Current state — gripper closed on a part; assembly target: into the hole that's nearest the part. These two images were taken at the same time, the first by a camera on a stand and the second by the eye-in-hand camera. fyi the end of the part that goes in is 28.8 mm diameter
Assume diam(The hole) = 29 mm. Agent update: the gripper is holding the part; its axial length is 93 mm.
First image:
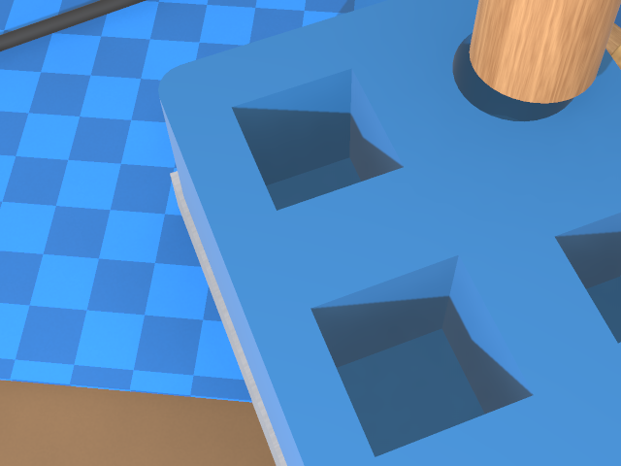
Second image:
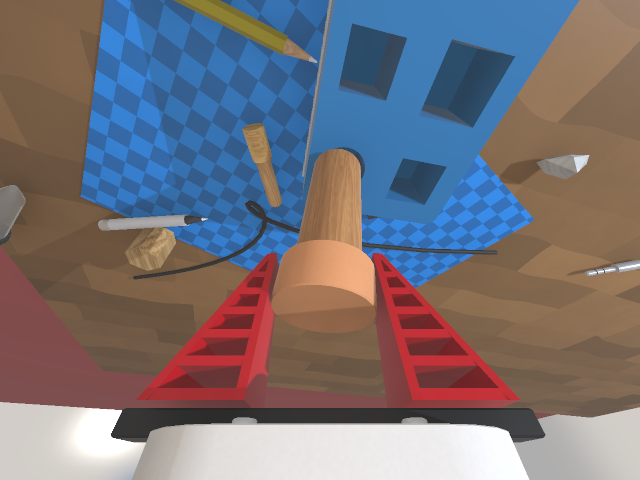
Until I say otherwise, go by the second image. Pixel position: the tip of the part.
[337, 170]
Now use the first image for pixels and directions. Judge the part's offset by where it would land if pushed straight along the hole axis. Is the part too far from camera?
Yes
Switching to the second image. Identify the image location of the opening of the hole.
[341, 170]
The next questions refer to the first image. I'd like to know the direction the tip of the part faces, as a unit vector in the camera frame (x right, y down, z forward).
[-0.01, 0.61, 0.79]
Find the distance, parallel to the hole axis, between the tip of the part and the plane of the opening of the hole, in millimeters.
3.3 mm
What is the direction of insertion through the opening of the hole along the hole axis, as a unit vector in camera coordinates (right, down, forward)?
[0.03, 0.50, 0.87]
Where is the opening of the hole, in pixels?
[516, 69]
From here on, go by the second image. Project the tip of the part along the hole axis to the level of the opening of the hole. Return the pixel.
[336, 168]
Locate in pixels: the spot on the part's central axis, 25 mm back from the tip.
[334, 196]
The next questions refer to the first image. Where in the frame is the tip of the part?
[533, 57]
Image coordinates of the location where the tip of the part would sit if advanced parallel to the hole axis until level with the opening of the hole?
[530, 66]
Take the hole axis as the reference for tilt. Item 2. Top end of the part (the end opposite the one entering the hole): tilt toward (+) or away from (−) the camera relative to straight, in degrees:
-8°
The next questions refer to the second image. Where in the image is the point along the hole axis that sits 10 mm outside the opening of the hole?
[343, 177]
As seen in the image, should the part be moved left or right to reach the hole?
Right
